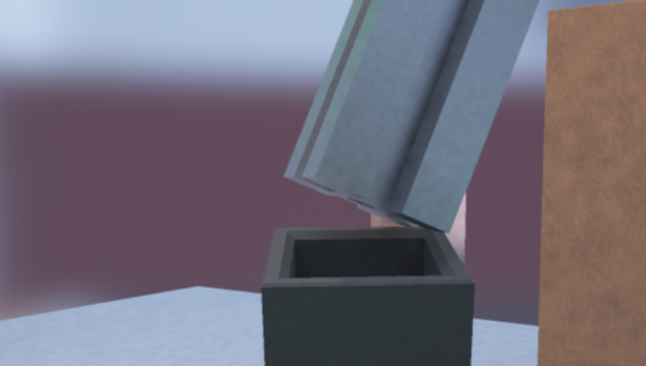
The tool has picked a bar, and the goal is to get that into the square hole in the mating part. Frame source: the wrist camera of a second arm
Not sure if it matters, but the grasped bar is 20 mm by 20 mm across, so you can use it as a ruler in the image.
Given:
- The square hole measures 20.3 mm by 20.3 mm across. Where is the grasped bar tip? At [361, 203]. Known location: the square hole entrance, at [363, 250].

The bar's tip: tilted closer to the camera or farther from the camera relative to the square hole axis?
Closer

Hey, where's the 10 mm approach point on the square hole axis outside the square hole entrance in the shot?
[363, 181]

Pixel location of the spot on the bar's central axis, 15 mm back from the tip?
[399, 106]

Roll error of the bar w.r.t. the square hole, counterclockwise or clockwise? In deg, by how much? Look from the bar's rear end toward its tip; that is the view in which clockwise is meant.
12.4 degrees counterclockwise

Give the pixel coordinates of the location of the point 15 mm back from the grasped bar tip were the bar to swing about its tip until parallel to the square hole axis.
[361, 96]

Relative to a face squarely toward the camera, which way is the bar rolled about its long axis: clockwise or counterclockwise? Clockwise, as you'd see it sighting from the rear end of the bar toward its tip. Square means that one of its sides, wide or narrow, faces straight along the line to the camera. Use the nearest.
Counterclockwise

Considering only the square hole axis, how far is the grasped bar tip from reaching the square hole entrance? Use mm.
6.3 mm

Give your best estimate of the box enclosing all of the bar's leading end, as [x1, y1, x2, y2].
[283, 176, 449, 233]

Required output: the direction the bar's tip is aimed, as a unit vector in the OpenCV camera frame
[-0.36, 0.93, -0.03]

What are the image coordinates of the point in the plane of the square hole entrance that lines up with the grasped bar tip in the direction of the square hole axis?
[361, 245]

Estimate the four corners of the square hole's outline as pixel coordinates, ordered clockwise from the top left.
[294, 232], [424, 230], [445, 272], [288, 275]

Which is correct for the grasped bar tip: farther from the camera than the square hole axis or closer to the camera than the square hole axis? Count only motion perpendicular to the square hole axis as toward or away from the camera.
Farther

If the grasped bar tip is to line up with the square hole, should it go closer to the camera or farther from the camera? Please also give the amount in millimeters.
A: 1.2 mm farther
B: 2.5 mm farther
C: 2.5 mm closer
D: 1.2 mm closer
C

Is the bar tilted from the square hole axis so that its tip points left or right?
Left

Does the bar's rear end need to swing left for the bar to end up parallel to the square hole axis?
Yes
